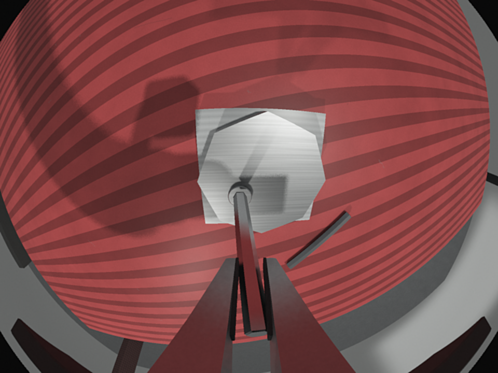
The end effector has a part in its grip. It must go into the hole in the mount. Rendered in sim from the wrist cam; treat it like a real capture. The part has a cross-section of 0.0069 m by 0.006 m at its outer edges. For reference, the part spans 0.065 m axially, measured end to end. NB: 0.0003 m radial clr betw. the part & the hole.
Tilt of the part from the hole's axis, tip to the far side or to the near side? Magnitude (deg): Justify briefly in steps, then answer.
Tip at (240, 197)
50 mm back along its center line: (251, 286)
If it were straight, that would be at (244, 281)
The difference has a component of 4.9 px to the far side
At about 1.81 px/mm, that's 4.9 / 1.81 = 2.7 mm
Its rear end leans asin(2.7 / 50) = 3° that way, so its tip points to the near side
=> Near side, 3 degrees
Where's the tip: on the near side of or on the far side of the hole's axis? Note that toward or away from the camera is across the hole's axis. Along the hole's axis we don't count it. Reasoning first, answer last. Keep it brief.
Tip at (240, 197), hole at (239, 197)
Gap along the axis ≈ 5.5 mm
Pushed straight in, it lands at (239, 192)
Its miss has a component of 5.0 px to the near side
Scale that way ≈ 1.64 px/mm
Offset = 5.0 / 1.64 = 3.0 mm
=> Near side
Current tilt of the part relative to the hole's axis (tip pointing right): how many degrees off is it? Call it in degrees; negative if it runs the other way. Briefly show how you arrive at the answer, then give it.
Tip at (240, 197)
50 mm back along its center line: (251, 286)
If it were straight, that would be at (244, 281)
The difference has a component of 6.3 px right
At about 3.48 px/mm, that's 6.3 / 3.48 = 1.8 mm
Its rear end leans asin(1.8 / 50) = 2° that way, so its tip points left
=> -2
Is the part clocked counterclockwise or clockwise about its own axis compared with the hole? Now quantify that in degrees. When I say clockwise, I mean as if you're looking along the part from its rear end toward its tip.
Counterclockwise, 1 degree
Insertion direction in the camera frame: [-0.07, -0.43, 0.90]
